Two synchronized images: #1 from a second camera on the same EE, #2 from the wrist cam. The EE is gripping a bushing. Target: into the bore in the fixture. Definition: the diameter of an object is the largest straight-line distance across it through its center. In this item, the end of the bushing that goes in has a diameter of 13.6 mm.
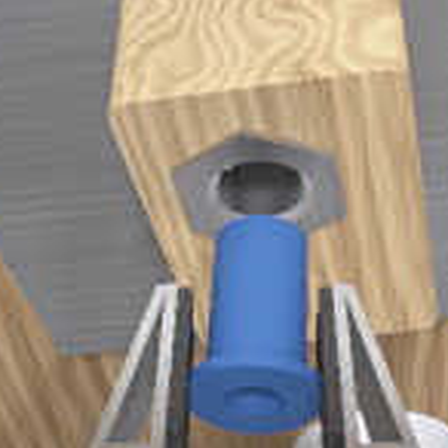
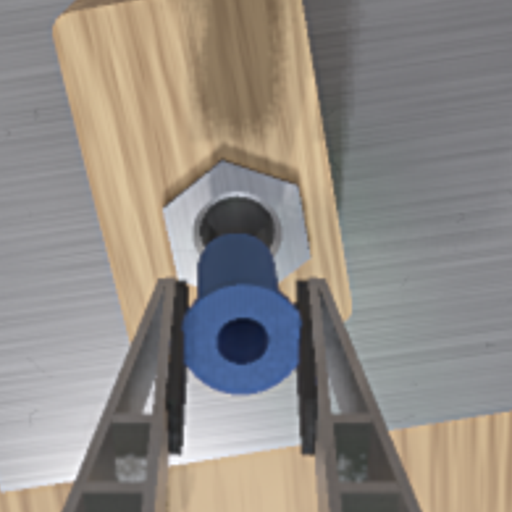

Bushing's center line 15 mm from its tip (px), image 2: [239, 309]
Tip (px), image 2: [236, 269]
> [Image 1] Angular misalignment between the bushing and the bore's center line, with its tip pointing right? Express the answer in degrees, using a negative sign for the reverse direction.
2
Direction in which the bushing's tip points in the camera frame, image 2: [-0.04, -0.33, 0.94]
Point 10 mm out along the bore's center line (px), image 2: [237, 256]
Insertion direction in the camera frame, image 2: [0.00, -0.33, 0.95]
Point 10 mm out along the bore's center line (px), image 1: [260, 249]
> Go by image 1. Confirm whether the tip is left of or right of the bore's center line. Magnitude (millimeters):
0 mm
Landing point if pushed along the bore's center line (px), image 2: [236, 245]
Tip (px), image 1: [261, 243]
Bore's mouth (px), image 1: [260, 196]
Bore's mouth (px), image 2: [237, 234]
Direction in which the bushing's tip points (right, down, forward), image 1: [0.04, -0.76, 0.64]
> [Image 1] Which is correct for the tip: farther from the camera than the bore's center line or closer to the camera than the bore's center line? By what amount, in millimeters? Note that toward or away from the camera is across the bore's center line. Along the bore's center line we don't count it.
2 mm closer
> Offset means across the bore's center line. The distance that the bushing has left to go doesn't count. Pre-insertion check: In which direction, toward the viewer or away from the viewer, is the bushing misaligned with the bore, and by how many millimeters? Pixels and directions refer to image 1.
Toward the viewer, 2 mm
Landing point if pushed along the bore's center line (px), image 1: [261, 186]
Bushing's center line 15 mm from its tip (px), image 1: [257, 332]
